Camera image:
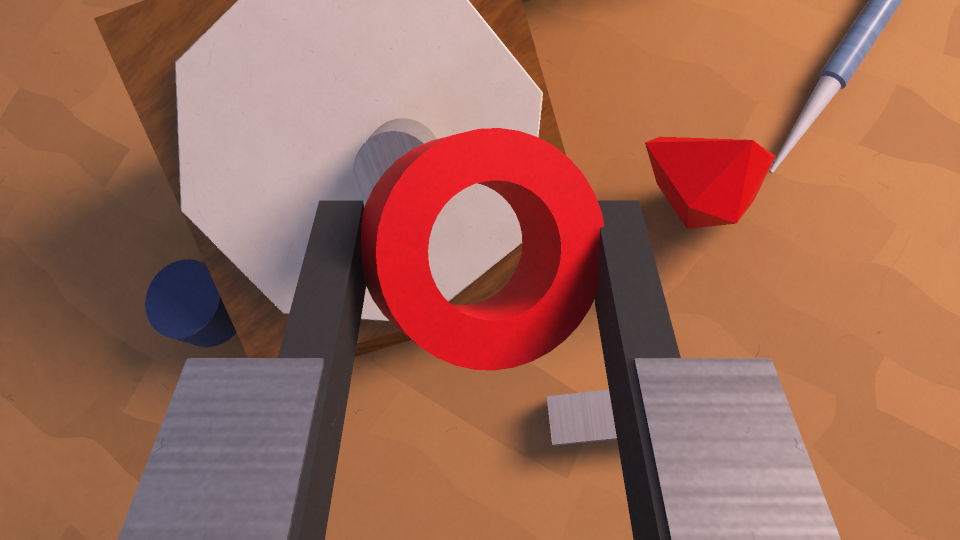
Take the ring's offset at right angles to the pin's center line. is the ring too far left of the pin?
no

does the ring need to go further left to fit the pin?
yes

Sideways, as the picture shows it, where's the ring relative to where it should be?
Too far right

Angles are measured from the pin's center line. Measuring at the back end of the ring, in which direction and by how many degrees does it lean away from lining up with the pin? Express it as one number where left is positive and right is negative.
-18°

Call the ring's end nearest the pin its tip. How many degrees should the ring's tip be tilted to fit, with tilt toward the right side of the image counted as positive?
18°

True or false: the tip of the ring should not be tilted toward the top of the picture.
False

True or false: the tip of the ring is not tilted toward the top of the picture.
True

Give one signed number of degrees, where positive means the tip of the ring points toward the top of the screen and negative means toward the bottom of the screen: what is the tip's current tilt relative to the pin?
-12
